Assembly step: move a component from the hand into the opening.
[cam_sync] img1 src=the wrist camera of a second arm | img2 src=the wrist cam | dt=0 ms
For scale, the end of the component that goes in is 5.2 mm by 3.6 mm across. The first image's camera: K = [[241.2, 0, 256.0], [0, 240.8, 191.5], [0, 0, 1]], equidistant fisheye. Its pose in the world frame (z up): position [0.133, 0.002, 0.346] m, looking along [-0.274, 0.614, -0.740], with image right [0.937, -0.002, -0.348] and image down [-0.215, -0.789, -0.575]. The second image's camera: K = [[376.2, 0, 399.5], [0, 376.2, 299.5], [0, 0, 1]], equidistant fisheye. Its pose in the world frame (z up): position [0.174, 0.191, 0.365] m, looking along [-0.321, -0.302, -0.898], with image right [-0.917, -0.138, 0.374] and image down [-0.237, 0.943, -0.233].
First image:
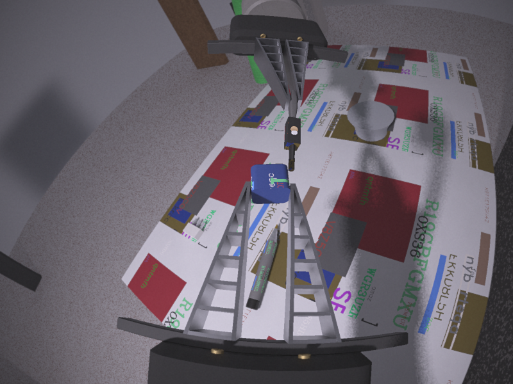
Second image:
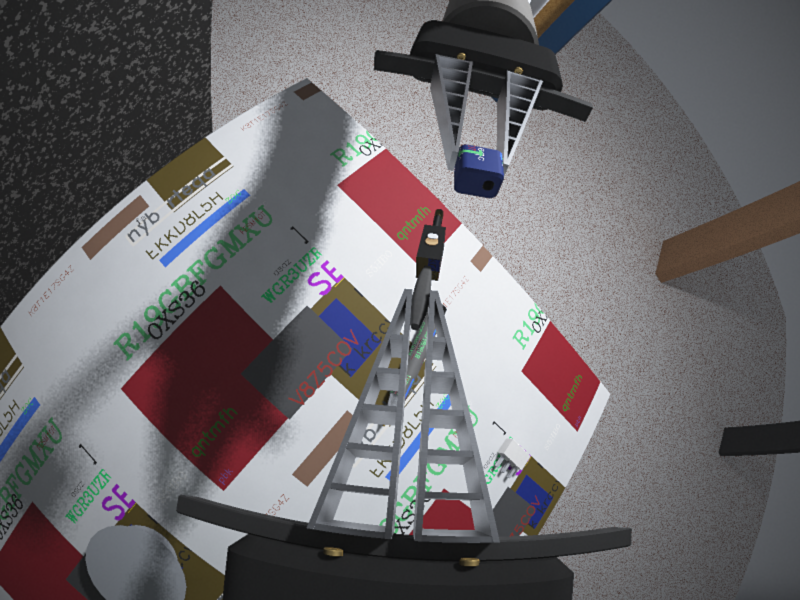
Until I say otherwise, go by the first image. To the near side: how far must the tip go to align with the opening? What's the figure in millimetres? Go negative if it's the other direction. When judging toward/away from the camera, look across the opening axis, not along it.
15
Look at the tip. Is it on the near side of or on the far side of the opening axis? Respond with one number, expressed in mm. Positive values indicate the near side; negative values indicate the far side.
-15
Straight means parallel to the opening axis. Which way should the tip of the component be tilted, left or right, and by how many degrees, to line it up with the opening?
Right, 8 degrees
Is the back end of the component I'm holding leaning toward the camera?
Yes.
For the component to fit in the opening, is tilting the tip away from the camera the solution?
No
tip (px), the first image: (291, 170)
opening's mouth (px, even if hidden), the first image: (261, 170)
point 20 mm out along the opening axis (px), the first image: (260, 143)
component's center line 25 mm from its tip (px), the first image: (292, 135)
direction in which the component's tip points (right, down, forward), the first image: [-0.08, 0.96, -0.26]
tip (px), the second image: (439, 213)
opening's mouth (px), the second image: (488, 185)
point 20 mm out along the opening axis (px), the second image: (489, 221)
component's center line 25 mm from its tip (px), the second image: (431, 250)
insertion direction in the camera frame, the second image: [0.11, -0.90, 0.43]
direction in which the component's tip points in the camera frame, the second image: [0.20, -0.74, 0.64]
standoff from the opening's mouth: 9 mm
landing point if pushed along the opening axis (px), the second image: (440, 198)
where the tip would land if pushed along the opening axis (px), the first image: (292, 182)
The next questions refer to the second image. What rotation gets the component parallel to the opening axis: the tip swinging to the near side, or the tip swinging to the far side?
near side
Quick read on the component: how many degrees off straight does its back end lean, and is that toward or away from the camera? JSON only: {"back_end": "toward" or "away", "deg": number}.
{"back_end": "toward", "deg": 16}
